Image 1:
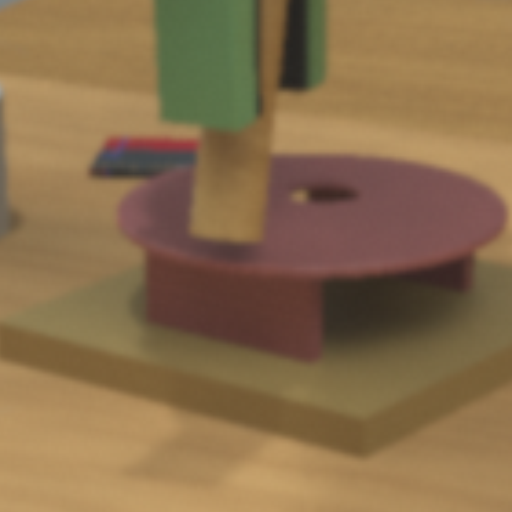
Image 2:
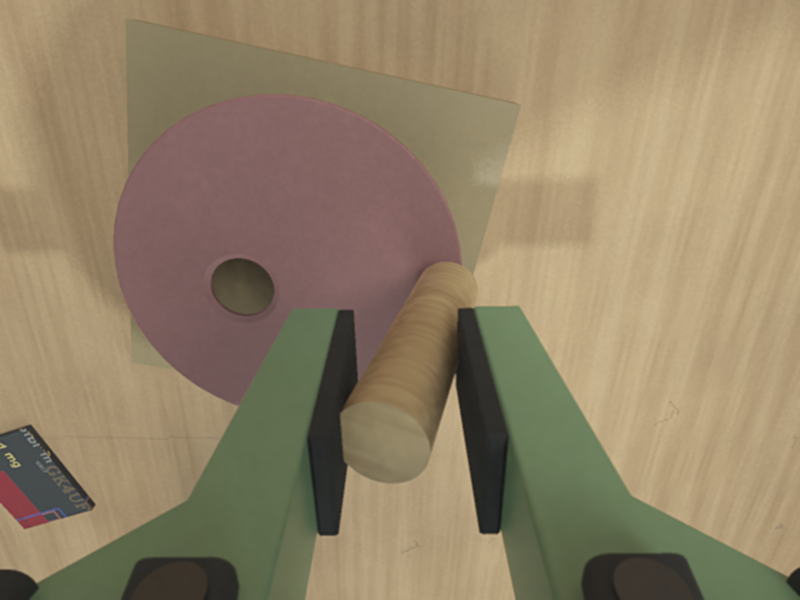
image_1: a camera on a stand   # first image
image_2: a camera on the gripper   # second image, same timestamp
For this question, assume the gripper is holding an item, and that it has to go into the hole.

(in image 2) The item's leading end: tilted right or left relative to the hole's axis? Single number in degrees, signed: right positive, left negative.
14

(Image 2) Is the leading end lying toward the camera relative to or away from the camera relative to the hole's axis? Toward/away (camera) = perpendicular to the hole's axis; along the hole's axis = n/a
Toward

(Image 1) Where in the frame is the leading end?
[226, 237]

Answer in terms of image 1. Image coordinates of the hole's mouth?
[325, 190]

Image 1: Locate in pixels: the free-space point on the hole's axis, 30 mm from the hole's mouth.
[324, 16]

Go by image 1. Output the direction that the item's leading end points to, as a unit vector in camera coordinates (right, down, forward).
[-0.11, 0.98, 0.16]

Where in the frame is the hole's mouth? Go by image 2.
[241, 289]

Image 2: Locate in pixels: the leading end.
[447, 290]

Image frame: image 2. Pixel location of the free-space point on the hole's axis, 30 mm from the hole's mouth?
[181, 377]

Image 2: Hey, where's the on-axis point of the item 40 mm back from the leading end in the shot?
[388, 425]

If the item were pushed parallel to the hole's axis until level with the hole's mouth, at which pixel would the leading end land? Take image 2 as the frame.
[446, 284]

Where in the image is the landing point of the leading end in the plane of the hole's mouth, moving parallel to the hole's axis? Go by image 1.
[226, 255]

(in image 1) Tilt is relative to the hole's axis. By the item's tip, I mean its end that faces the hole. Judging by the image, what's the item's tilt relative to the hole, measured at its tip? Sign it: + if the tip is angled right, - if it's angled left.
-6°

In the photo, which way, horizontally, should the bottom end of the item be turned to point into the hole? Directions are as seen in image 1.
Right
